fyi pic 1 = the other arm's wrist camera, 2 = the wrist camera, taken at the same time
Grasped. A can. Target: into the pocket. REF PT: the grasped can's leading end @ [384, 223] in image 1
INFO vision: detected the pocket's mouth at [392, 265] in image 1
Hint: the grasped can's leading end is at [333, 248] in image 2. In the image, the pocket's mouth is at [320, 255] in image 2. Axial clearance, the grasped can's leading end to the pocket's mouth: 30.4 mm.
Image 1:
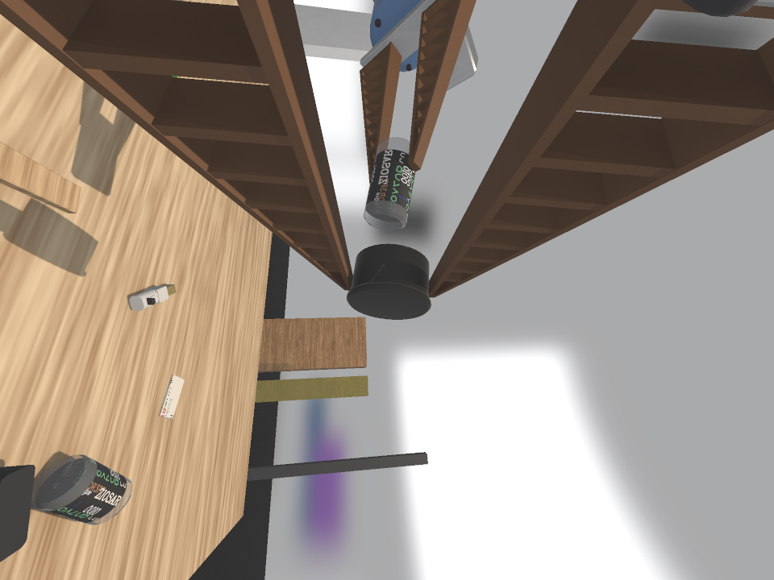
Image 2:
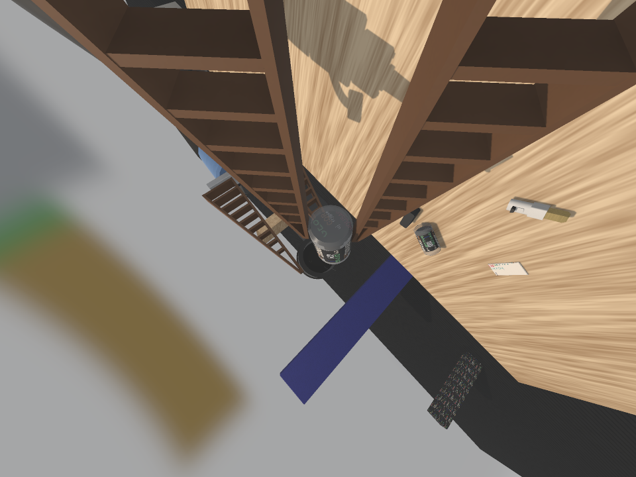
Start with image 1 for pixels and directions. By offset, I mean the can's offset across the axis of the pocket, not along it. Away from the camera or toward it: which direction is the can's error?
Away from the camera.
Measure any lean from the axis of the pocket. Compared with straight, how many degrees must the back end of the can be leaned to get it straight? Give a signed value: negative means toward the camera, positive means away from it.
+14°
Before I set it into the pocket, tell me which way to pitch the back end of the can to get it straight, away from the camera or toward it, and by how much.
Away from the camera by 14°
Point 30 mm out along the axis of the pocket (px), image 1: [396, 222]
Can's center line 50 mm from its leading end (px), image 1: [398, 151]
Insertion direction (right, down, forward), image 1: [-0.10, 0.90, -0.42]
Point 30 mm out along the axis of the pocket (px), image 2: [324, 251]
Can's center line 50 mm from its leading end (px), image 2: [329, 224]
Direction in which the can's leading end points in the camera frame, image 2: [0.12, 0.31, 0.94]
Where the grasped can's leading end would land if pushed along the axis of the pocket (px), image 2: [328, 252]
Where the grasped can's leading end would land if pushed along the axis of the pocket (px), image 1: [379, 266]
